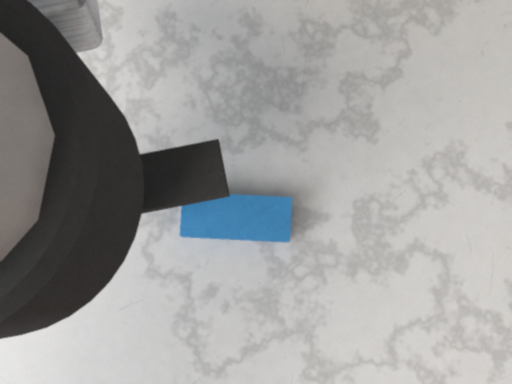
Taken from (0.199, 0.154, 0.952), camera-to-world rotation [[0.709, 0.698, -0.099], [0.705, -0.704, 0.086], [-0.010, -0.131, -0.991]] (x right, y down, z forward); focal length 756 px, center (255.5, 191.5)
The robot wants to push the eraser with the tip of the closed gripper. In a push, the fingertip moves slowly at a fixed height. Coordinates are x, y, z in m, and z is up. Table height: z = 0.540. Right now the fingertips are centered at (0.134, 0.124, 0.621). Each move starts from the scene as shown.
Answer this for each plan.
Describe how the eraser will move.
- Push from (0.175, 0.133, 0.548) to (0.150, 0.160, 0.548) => It slides, and turns clockwise by about 25° (seen from above).
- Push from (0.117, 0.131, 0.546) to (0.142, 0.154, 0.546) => It slides along with almost no turn.
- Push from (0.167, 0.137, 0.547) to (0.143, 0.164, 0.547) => It slides, and turns clockwise by about 40° (seen from above).
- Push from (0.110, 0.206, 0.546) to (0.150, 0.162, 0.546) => It slides, and turns counterclockwise by about 25° (seen from above).
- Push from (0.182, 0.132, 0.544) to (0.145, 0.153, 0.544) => It slides, and turns clockwise by about 25° (seen from above).
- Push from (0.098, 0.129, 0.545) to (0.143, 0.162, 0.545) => It slides along with almost no turn.
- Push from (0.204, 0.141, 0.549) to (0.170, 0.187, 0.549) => It slides, and turns counterclockwise by about 35° (seen from above).
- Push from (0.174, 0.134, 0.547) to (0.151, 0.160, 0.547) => It slides, and turns clockwise by about 25° (seen from above).
